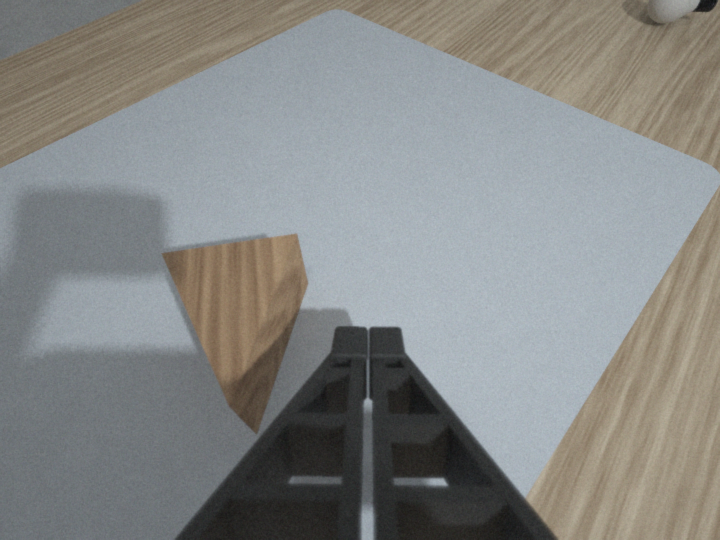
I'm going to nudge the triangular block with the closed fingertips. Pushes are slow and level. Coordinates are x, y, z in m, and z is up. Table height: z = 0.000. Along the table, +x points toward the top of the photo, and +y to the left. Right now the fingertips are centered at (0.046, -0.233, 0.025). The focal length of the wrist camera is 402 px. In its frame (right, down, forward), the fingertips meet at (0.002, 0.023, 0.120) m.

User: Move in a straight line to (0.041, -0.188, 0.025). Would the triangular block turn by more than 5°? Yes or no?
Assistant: Yes

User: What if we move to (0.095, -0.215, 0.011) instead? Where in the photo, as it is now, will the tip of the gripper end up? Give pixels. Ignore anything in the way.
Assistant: (322, 247)
